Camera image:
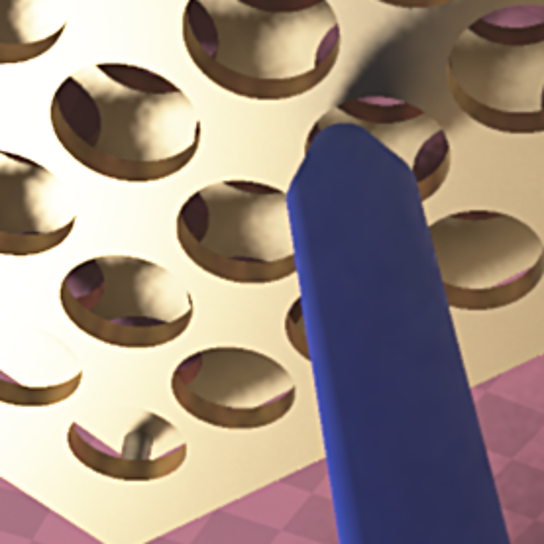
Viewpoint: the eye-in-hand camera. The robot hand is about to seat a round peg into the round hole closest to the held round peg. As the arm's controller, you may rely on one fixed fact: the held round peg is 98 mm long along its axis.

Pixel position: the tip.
[342, 147]

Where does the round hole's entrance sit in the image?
[377, 157]

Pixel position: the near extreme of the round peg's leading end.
[343, 122]

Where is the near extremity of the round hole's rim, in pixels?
[382, 97]

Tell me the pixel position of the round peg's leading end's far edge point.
[340, 172]

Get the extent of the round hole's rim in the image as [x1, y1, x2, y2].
[304, 97, 450, 212]

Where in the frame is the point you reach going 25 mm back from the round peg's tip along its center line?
[372, 291]

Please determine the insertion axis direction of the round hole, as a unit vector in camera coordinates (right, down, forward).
[0.00, -0.72, 0.69]

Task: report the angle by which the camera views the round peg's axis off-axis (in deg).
39

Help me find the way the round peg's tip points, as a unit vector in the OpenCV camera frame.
[-0.18, -0.71, 0.68]

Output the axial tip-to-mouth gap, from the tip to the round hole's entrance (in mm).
0.8

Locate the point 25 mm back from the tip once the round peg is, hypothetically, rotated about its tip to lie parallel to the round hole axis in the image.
[329, 293]

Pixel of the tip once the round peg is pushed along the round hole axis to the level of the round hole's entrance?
[342, 143]

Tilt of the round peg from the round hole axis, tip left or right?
Left

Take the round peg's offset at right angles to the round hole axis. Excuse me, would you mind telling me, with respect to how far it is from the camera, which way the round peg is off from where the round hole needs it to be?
Too near the camera

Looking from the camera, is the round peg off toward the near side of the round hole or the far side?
Near side
